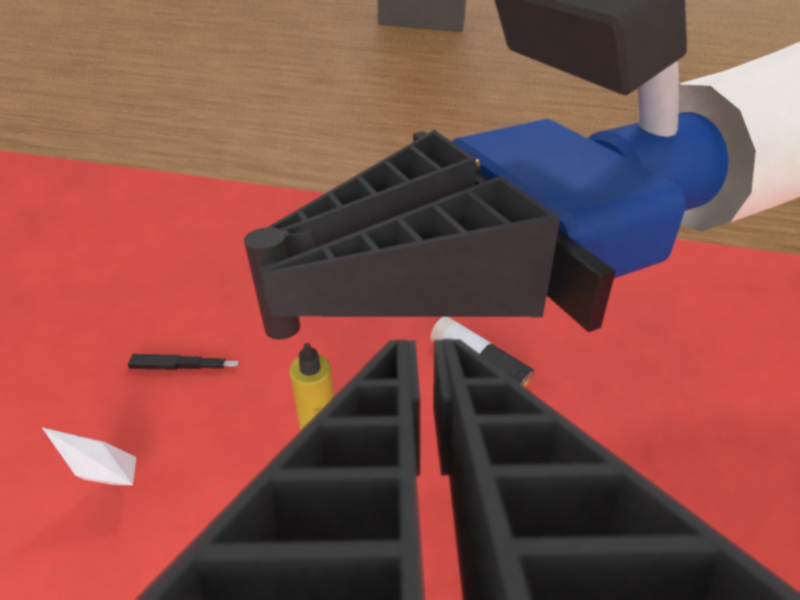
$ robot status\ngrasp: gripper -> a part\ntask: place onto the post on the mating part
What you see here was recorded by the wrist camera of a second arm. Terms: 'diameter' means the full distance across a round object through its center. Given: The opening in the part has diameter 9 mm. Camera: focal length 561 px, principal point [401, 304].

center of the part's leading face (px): [282, 328]
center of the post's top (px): [306, 345]
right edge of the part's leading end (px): [300, 325]
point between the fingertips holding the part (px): [258, 277]
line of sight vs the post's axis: 44 degrees
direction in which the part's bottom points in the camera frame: [0.02, 0.78, 0.62]
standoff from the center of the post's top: 12 mm
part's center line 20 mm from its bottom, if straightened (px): [275, 286]
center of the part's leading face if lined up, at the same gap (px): [303, 322]
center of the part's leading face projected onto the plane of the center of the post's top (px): [286, 350]

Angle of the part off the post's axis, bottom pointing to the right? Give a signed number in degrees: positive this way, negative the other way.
1

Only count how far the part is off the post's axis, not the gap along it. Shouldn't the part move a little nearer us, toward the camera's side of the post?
No

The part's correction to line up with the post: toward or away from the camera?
Away

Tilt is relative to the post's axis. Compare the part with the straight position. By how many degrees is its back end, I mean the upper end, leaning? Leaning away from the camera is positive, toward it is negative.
+5°
